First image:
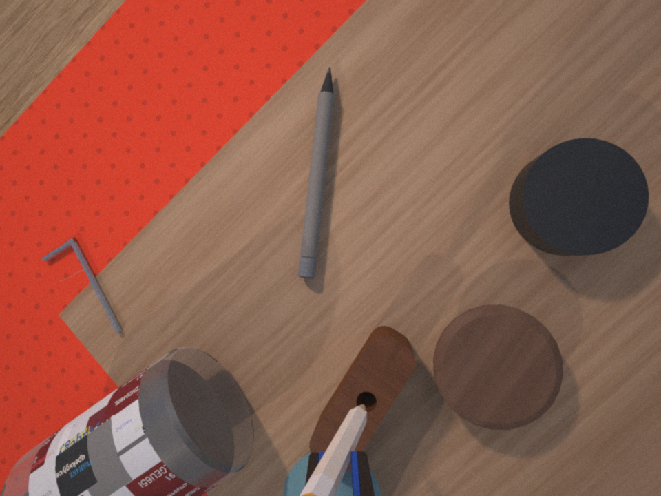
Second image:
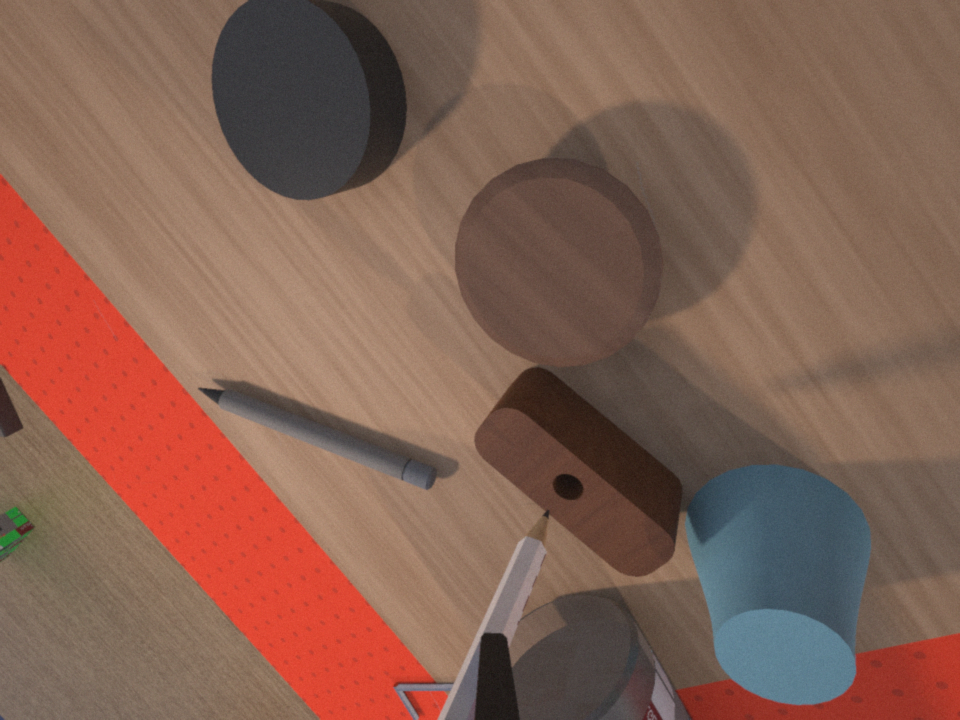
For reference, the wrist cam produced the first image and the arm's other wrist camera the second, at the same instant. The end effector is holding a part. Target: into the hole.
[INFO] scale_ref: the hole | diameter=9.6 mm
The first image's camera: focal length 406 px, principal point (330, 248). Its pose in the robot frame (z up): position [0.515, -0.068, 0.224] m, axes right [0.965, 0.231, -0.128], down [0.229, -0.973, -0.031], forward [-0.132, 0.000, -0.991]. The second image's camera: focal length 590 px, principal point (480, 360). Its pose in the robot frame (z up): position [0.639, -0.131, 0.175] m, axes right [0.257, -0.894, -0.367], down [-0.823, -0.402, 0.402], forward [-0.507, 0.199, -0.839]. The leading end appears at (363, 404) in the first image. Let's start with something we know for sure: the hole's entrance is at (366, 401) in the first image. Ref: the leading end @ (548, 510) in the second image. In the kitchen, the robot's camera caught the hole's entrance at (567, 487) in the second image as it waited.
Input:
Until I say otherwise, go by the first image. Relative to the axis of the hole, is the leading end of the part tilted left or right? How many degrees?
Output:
7 deg right
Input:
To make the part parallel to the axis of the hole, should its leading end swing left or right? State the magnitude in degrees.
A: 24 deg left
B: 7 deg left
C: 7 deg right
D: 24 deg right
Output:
B
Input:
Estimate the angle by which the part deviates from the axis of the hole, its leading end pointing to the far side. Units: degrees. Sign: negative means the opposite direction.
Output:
0
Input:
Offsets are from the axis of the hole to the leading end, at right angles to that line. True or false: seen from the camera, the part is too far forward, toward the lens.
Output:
True
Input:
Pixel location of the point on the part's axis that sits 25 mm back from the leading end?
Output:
(353, 425)
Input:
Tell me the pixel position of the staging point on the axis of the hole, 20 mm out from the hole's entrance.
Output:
(364, 418)
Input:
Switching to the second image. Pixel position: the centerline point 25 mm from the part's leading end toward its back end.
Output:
(519, 578)
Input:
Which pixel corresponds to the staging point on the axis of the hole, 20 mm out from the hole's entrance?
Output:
(550, 529)
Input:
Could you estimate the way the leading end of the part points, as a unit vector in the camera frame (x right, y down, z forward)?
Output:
[0.39, -0.50, 0.77]
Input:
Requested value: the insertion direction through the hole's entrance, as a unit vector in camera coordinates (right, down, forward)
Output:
[0.37, -0.40, 0.84]
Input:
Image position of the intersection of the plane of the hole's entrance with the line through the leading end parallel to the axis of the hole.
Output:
(558, 486)
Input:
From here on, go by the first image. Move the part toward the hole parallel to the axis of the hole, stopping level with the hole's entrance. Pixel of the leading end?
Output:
(365, 395)
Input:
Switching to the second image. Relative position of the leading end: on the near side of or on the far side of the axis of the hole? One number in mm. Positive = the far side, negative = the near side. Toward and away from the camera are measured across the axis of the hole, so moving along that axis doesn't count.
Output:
+1.2
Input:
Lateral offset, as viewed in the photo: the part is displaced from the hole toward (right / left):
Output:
Left
